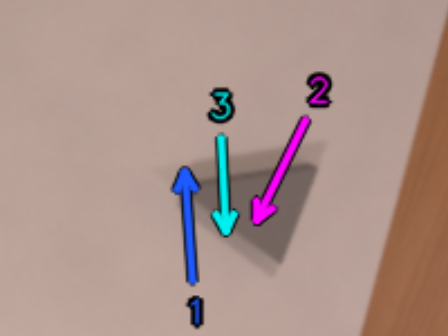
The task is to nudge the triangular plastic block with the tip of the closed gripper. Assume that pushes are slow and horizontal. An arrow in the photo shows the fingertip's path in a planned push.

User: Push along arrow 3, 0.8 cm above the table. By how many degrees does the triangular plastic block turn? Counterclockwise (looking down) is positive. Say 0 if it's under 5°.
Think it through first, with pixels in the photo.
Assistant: The push goes from (221, 138) to (225, 231).
In the photo, it goes mostly down.
The center of mass is at (256, 205).
The push's line passes left of the center of mass.
Pushing down, left of the center of mass, turns it counterclockwise.
Answer: 50
